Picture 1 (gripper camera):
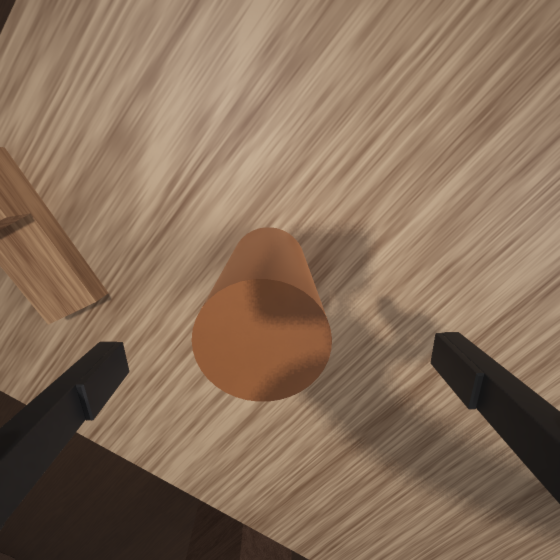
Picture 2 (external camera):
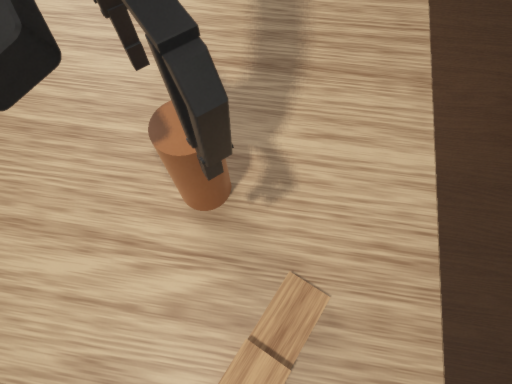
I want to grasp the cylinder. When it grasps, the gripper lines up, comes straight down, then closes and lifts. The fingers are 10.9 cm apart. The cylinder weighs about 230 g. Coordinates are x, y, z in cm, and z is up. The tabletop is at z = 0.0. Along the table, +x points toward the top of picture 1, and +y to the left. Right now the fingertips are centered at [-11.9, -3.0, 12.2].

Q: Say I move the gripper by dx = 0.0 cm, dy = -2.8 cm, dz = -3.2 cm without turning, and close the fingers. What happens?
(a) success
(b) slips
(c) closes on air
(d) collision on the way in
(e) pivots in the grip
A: d

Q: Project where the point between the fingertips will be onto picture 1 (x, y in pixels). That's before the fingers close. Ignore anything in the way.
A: [340, 313]

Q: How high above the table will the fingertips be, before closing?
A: 9.0 cm

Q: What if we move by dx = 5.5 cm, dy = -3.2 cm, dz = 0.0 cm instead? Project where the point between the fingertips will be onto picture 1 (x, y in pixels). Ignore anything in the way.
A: [387, 190]

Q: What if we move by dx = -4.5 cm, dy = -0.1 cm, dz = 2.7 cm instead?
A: [285, 520]

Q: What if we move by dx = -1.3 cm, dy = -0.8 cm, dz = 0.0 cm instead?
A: [301, 381]

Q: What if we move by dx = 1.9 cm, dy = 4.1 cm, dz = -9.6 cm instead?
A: [213, 242]

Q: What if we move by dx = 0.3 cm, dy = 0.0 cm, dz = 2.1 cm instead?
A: [281, 384]

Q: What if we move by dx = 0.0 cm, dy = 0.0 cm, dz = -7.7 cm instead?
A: [278, 280]

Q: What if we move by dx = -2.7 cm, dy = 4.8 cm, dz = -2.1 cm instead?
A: [173, 377]
